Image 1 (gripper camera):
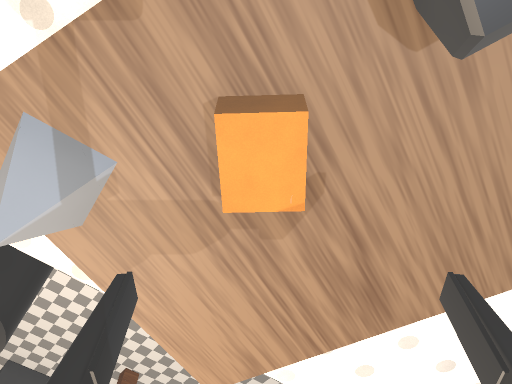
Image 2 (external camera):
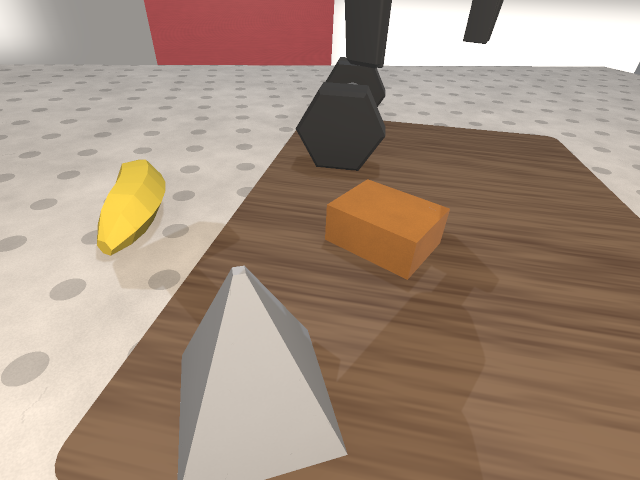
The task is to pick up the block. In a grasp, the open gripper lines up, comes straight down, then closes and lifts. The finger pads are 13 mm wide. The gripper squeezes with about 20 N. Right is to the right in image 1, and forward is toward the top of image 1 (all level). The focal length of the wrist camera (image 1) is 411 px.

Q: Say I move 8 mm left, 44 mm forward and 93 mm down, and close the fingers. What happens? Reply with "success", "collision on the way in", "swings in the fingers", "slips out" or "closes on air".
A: closes on air

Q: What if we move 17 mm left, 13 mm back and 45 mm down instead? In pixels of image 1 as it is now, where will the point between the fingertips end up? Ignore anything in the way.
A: (245, 235)

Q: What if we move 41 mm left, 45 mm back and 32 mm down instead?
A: (193, 305)

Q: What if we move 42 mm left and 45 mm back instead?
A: (181, 364)

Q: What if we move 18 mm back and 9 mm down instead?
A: (285, 301)

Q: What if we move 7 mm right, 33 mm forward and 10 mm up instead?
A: (320, 226)

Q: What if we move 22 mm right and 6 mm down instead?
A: (350, 273)

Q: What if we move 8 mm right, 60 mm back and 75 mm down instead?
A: (291, 267)
